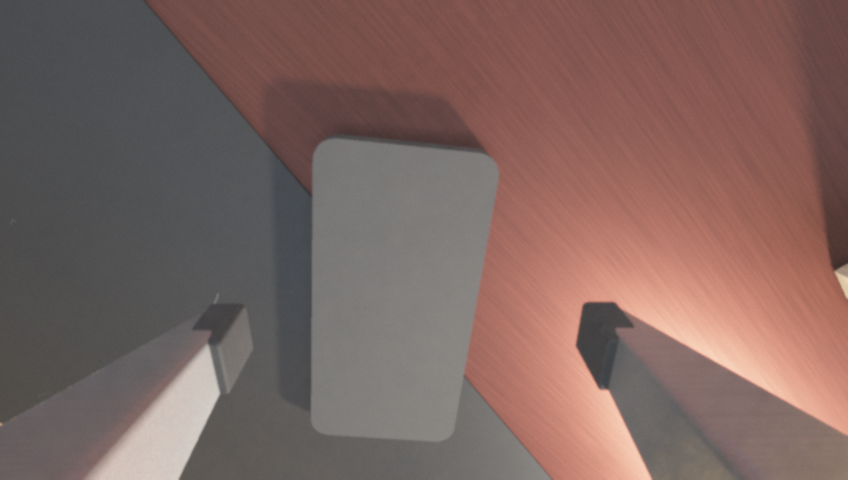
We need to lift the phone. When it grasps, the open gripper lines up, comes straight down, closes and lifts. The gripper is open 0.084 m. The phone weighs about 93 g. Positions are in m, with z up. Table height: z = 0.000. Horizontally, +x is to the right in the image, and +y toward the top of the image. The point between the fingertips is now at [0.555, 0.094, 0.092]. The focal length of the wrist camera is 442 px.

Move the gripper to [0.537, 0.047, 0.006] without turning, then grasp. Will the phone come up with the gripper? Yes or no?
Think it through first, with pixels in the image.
Open fingertips: [289, 305] and [465, 304]
Their height above the table: 0.006 m
Way in: a finger hits the phone at [470, 295].
Answer: No

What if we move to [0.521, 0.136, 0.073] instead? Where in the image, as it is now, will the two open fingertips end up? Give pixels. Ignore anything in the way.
[116, 148] and [445, 149]

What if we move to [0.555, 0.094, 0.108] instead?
[225, 368] and [602, 365]

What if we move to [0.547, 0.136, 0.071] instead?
[222, 144] and [543, 145]

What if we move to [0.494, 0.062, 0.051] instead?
[133, 337] and [363, 336]

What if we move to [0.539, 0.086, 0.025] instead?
[270, 247] and [479, 246]

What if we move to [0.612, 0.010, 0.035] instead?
[450, 409] and [634, 407]

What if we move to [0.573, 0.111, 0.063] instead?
[333, 223] and [610, 222]
